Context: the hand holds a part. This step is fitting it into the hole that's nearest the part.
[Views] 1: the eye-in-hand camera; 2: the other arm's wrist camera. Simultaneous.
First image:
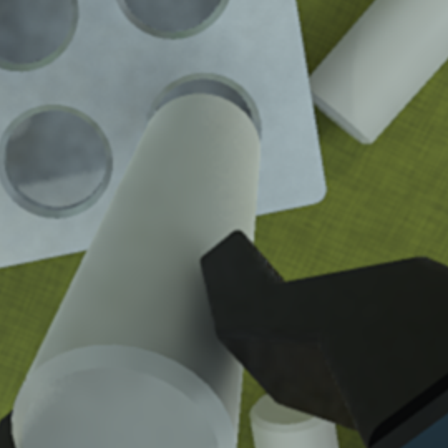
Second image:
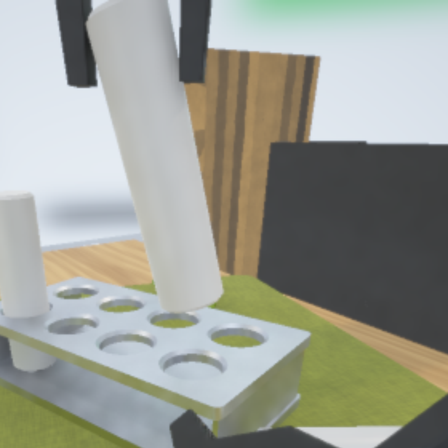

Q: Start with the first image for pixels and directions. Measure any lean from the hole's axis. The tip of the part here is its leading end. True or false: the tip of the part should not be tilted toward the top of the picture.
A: True
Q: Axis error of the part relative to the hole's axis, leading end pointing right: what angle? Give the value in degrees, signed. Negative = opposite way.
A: +9
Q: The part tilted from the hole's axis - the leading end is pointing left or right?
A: Right
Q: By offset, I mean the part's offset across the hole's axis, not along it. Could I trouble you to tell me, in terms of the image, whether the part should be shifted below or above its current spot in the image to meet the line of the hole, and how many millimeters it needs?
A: Below, 0.9 mm
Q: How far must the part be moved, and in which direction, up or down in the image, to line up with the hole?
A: 0.9 mm down
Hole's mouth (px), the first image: (203, 131)
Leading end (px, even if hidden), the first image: (201, 148)
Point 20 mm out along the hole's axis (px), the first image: (208, 143)
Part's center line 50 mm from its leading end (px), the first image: (177, 235)
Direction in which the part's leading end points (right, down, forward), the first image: [0.14, -0.40, 0.90]
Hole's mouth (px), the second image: (192, 363)
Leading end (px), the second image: (192, 301)
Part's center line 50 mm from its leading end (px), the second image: (166, 190)
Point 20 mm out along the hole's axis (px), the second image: (194, 326)
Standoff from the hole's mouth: 31.3 mm
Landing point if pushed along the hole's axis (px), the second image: (190, 361)
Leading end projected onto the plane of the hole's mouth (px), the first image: (194, 128)
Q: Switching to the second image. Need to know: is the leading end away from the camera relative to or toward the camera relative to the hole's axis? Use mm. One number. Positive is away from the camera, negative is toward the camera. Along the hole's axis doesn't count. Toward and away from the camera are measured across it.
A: +2.5
